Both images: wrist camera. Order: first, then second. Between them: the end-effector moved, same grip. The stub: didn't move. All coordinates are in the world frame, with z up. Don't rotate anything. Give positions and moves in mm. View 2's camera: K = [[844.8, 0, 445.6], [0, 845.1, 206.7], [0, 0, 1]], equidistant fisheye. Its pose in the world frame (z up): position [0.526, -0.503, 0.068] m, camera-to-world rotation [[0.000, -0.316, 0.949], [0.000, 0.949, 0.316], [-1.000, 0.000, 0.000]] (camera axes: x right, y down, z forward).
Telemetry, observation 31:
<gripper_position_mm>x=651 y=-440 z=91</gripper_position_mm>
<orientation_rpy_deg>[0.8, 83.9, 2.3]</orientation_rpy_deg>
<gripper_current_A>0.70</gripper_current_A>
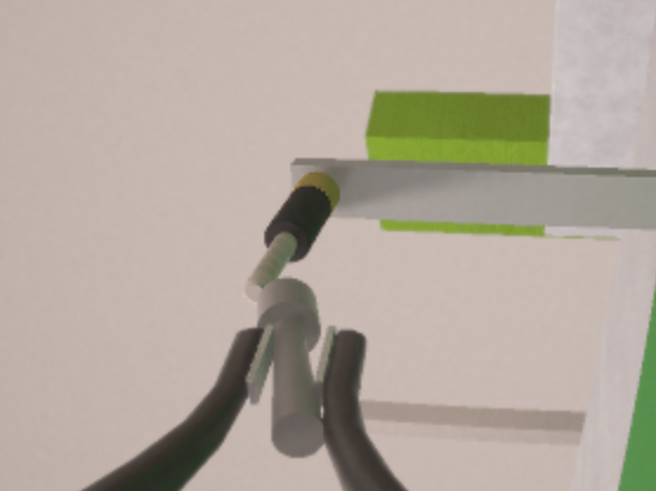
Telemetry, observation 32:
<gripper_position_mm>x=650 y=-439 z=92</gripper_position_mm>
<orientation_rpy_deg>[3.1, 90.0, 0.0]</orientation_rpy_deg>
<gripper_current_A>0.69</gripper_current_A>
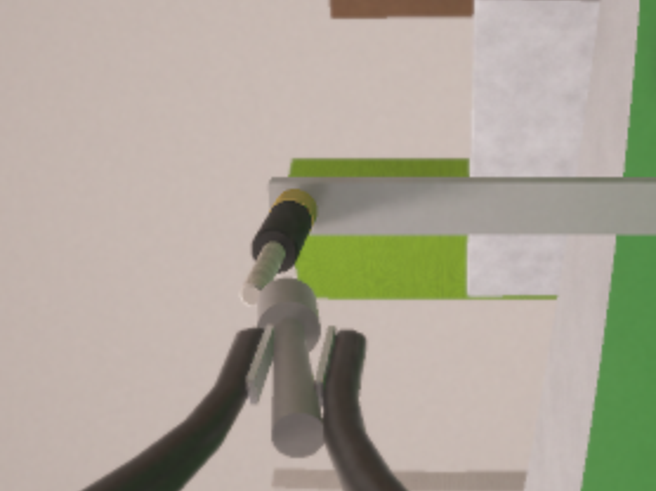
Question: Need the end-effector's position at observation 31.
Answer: x=651 y=-440 z=91
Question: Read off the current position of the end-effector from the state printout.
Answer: x=650 y=-439 z=92
